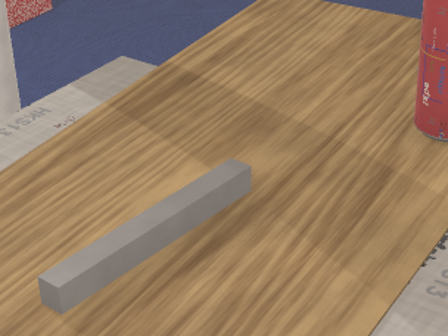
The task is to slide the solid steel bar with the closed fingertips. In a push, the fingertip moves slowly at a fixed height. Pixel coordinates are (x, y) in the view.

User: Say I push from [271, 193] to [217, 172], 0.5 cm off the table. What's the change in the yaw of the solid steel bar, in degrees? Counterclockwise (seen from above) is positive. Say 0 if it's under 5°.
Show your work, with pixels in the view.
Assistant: In the view, it goes mostly left.
The center of mass is at [153, 229]. Projected to the push's height, it's at [154, 236].
The push's line passes above the center of mass.
Pushing left, above the center of mass, turns it counterclockwise.
Answer: 23
